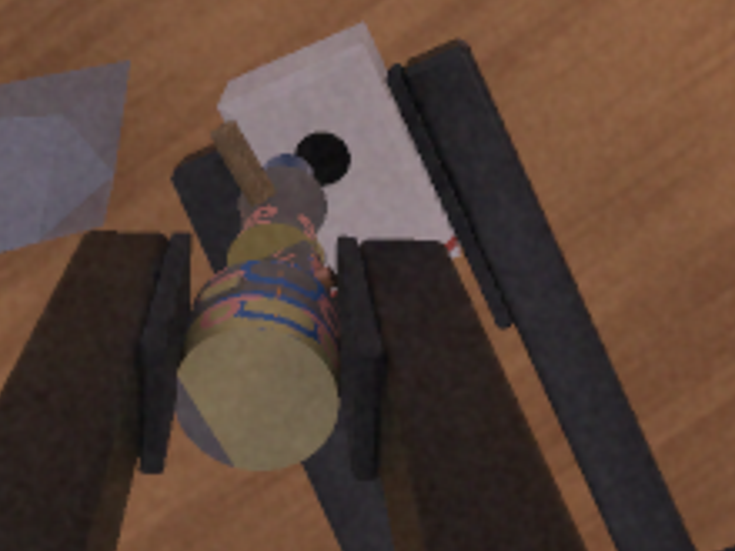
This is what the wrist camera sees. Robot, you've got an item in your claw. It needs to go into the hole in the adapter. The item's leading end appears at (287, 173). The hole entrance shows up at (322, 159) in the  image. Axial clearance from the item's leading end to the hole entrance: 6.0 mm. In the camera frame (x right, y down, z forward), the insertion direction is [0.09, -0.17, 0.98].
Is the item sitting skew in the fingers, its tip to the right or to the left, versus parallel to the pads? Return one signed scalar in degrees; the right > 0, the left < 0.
4
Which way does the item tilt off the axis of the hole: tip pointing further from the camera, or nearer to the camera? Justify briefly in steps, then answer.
Tip at (287, 173)
30 mm back along its center line: (269, 303)
If it were straight, that would be at (268, 260)
The difference has a component of 44.2 px further from the camera
At about 9.62 px/mm, that's 44.2 / 9.62 = 4.6 mm
Its back end leans asin(4.6 / 30) = 9° that way, so its tip points nearer to the camera
So: Nearer
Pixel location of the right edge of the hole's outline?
(349, 164)
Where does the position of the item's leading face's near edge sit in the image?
(291, 154)
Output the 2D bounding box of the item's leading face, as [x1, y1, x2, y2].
[266, 154, 308, 192]
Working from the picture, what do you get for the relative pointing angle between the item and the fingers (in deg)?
14 degrees
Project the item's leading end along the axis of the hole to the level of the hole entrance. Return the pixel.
(290, 159)
